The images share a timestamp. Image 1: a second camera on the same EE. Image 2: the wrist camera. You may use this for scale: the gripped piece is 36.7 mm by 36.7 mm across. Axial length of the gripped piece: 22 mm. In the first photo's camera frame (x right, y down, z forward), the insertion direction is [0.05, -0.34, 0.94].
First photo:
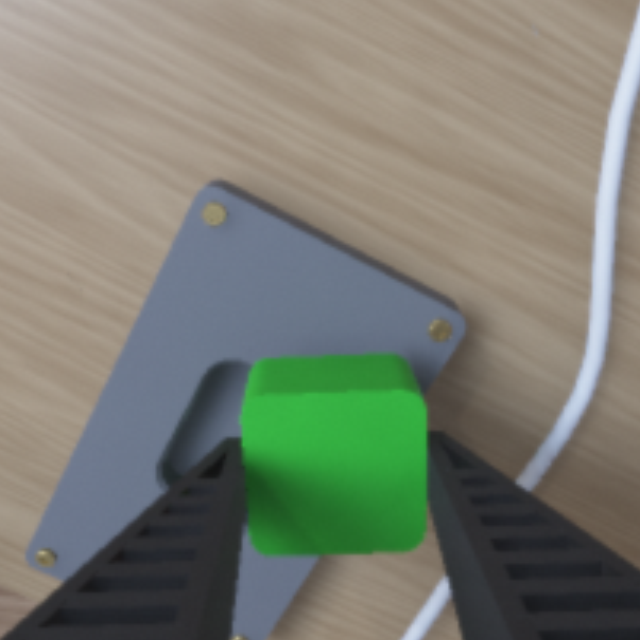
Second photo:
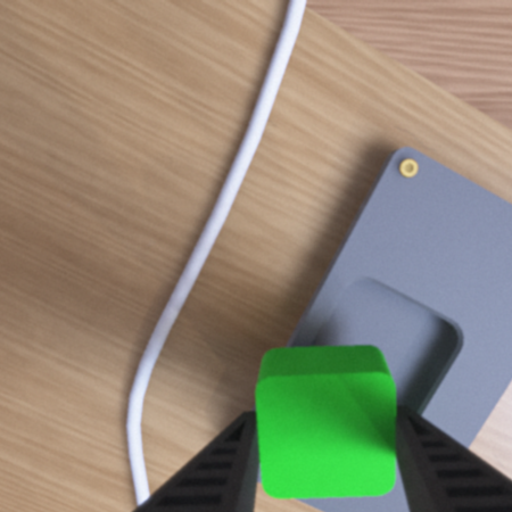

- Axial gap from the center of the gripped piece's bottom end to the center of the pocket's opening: 7 mm
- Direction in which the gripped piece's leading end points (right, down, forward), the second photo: [0.01, -0.29, 0.96]
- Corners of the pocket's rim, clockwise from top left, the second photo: (354, 273), (467, 332), (402, 438), (293, 385)
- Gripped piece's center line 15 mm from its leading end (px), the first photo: (334, 459)
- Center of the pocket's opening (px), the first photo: (258, 457)
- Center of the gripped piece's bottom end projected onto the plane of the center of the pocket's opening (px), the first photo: (332, 416)
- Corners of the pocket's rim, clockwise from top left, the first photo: (220, 354), (370, 429), (293, 550), (151, 484)
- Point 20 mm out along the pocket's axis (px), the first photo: (250, 502)
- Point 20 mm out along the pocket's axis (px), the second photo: (391, 380)
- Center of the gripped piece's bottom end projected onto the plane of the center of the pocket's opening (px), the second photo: (322, 394)
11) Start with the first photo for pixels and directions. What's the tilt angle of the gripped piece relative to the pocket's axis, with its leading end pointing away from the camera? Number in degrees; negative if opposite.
3
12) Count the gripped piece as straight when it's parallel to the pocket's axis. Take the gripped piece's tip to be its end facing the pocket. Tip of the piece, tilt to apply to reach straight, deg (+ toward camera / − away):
3°
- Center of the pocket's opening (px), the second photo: (379, 359)
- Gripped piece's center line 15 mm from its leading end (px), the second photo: (325, 425)
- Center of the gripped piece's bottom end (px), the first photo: (331, 430)
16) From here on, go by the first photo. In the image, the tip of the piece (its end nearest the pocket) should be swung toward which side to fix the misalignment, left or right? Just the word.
right
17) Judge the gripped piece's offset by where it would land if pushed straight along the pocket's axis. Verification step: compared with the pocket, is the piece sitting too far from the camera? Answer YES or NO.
NO
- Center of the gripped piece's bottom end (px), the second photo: (324, 402)
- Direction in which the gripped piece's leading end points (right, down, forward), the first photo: [0.01, -0.29, 0.96]
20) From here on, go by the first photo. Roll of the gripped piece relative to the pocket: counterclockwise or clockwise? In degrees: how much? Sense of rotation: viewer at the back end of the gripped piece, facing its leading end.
30° counterclockwise
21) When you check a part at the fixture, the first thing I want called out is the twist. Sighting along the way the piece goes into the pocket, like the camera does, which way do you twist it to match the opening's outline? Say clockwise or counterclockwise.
clockwise
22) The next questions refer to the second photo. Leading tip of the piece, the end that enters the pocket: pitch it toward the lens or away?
Away
